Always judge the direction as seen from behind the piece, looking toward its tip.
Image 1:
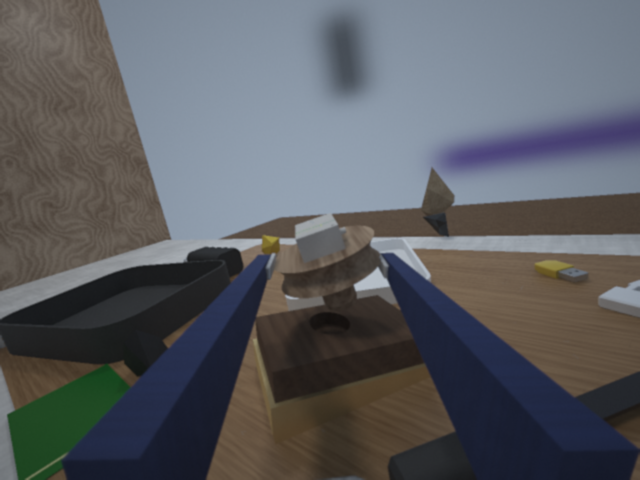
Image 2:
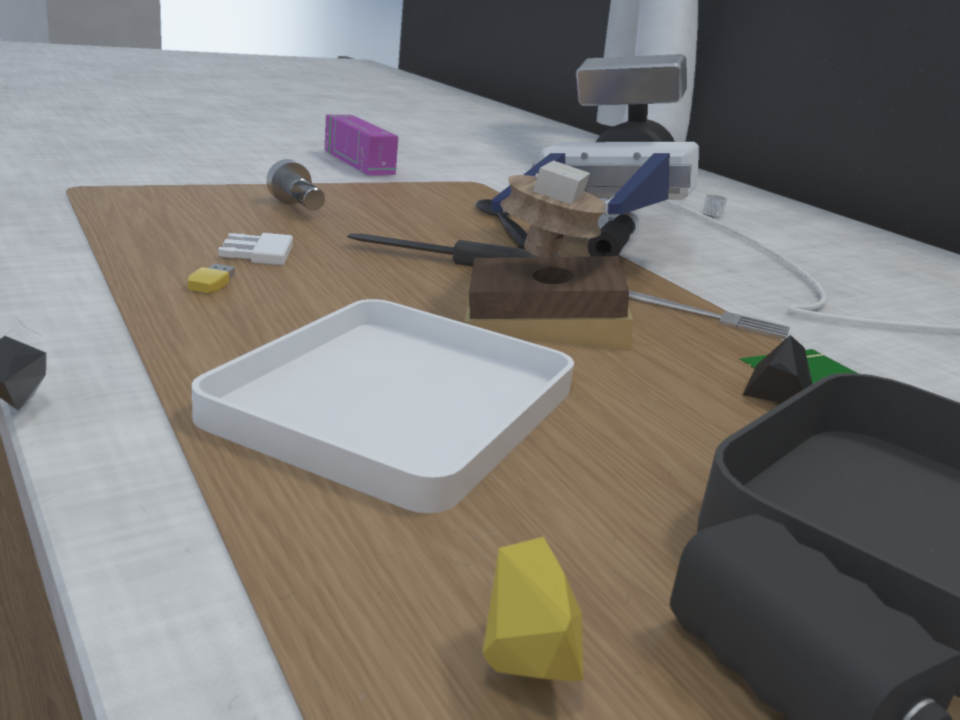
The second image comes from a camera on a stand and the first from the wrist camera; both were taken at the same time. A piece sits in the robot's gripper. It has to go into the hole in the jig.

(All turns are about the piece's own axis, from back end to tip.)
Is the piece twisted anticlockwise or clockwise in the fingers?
anticlockwise
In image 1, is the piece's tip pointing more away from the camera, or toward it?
away
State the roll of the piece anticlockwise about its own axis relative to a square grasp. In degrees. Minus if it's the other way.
4.0
